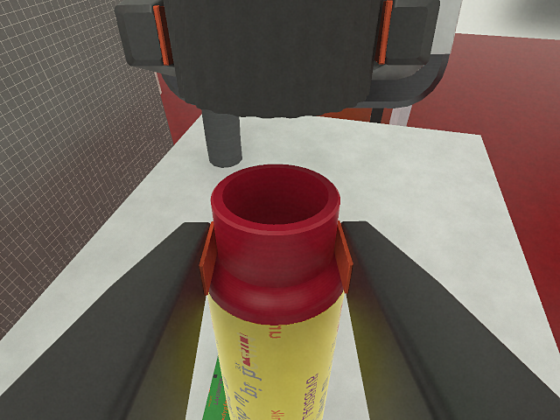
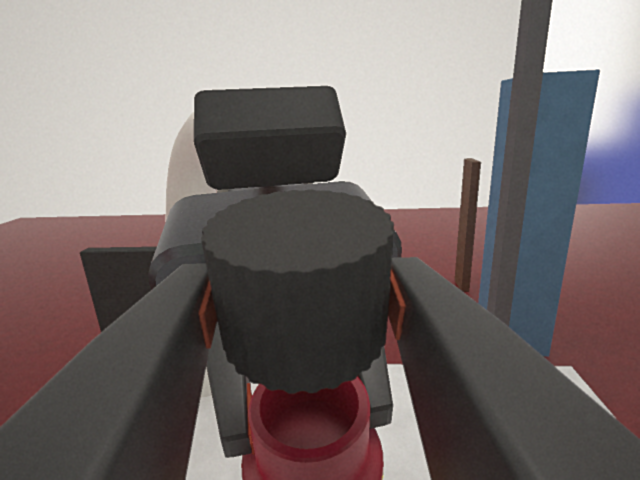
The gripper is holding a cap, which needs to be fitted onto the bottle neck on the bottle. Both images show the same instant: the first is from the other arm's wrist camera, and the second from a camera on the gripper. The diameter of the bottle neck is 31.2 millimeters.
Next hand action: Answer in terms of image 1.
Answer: It's lined up and straight, so guide it straight on.
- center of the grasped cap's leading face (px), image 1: [274, 86]
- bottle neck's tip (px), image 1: [275, 192]
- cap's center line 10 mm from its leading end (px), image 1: [274, 29]
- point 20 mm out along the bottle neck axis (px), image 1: [275, 110]
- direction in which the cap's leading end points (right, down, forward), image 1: [-0.01, 0.82, 0.57]
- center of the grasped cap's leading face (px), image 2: [305, 326]
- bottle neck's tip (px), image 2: [309, 401]
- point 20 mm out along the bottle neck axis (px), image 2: [305, 342]
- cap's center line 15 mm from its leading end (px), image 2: [301, 270]
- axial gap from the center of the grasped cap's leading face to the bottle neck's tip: 24.6 mm
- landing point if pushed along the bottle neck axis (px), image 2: [309, 401]
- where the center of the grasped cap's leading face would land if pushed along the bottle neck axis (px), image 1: [275, 192]
